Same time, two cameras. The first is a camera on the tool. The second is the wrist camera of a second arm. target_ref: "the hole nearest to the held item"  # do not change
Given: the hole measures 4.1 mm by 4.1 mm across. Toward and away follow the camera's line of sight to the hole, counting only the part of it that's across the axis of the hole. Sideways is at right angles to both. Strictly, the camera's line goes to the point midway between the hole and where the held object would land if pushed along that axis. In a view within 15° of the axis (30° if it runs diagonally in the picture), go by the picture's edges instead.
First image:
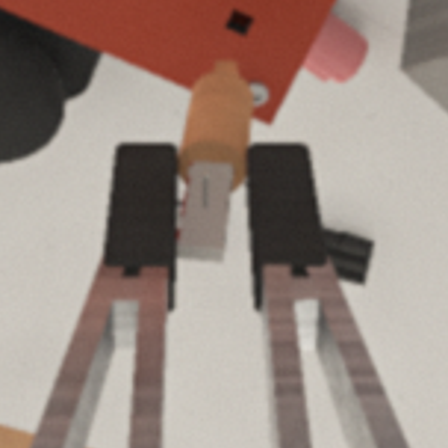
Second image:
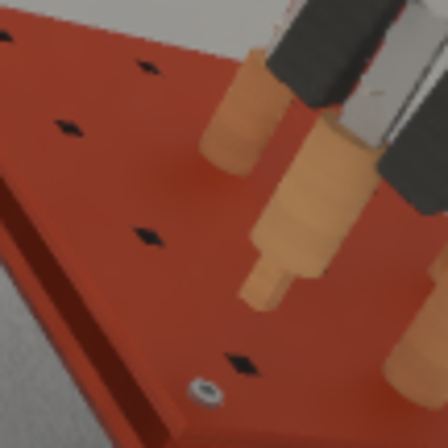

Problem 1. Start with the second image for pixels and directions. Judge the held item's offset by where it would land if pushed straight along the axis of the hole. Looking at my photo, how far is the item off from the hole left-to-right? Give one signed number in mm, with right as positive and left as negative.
-3 mm
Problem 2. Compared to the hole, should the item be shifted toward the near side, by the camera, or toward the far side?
Toward the far side, 3 mm.
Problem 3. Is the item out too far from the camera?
No
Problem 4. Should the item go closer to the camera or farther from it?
Farther
